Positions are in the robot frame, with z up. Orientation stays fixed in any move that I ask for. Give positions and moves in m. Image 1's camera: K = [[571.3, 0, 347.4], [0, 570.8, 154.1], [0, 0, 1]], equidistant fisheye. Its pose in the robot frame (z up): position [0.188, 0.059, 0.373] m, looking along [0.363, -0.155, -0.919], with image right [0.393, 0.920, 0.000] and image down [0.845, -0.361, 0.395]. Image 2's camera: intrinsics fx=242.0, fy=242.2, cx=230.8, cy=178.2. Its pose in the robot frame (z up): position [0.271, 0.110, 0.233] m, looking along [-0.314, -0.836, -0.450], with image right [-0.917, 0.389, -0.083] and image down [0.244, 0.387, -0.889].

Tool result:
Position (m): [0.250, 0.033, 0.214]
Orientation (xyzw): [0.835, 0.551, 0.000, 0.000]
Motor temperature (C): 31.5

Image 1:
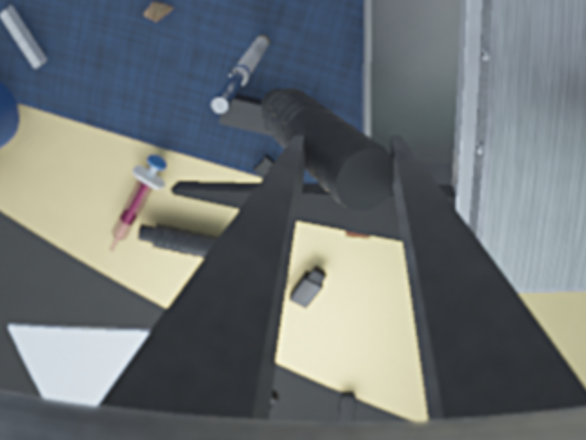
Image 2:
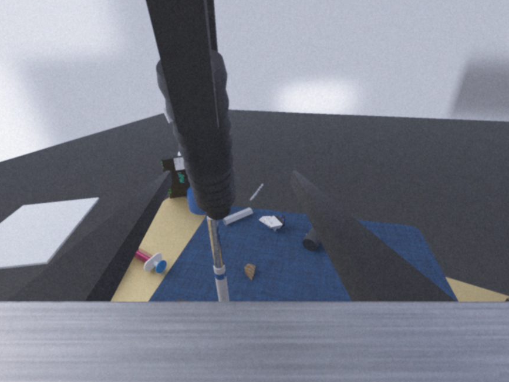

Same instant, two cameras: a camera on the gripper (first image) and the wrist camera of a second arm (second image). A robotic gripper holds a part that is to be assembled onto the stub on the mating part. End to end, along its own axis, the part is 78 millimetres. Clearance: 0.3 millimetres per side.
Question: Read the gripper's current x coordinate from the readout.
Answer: 0.250 m
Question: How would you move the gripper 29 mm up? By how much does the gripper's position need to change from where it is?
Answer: [0.000, 0.000, 0.029]
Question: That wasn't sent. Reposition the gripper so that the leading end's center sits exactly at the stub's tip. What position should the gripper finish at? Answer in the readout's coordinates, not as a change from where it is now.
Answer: [0.246, 0.003, 0.189]
